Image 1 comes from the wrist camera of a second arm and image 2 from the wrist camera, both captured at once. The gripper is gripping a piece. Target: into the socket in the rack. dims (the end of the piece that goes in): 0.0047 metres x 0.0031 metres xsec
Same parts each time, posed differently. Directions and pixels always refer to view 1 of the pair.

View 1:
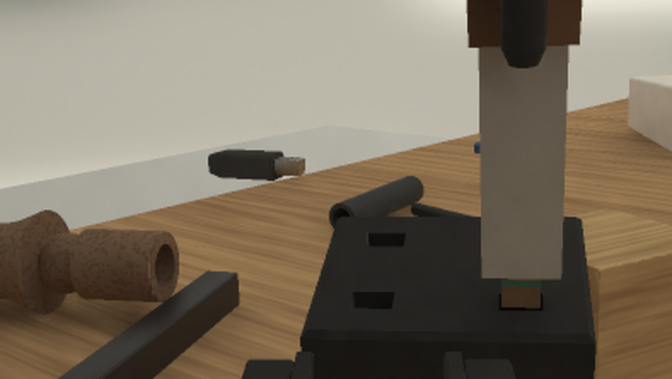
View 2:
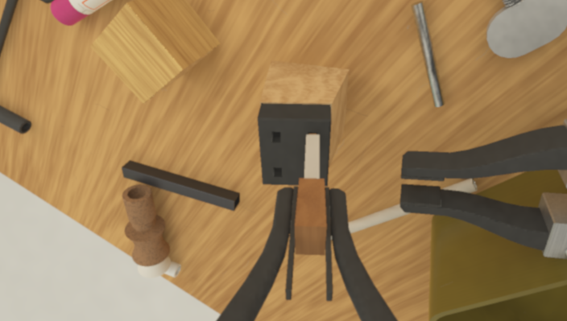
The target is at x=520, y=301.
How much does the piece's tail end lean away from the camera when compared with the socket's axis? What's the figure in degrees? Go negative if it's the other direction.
0

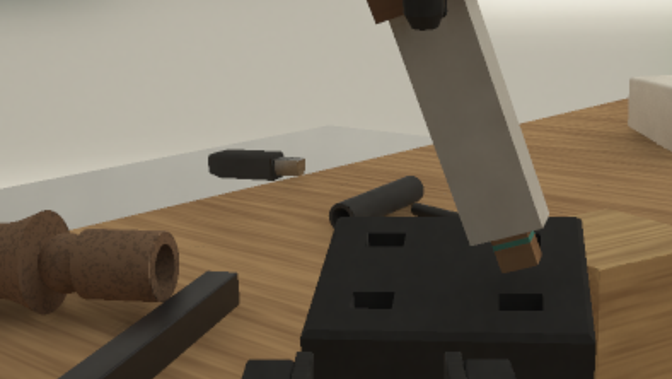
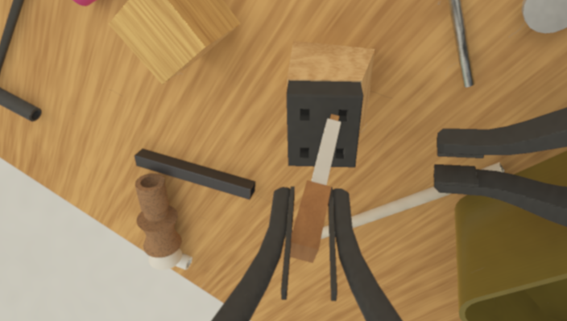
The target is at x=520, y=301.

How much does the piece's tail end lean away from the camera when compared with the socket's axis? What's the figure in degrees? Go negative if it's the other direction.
11

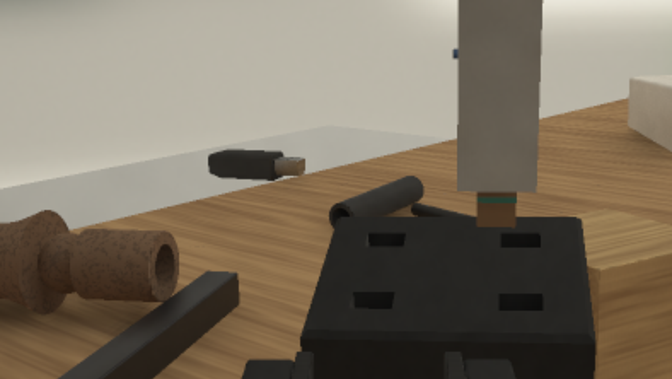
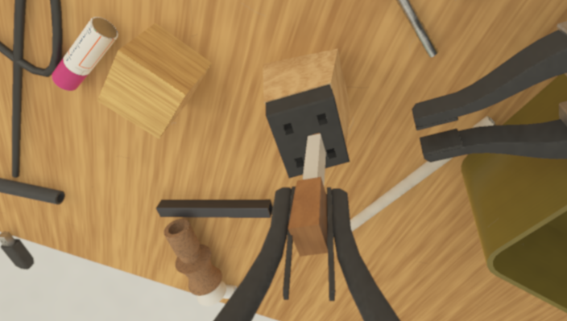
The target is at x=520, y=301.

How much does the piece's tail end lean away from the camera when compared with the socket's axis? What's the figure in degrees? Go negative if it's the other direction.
10

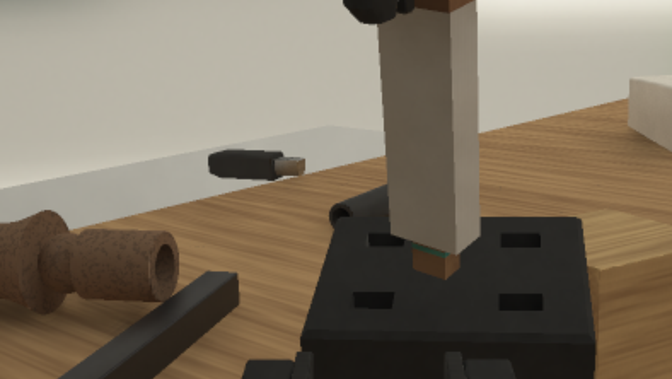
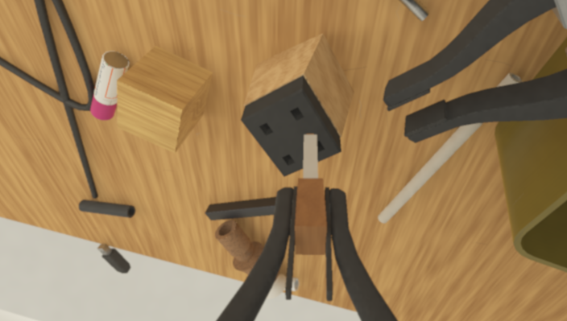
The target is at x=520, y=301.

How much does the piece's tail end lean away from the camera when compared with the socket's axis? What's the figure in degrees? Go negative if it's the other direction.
-1
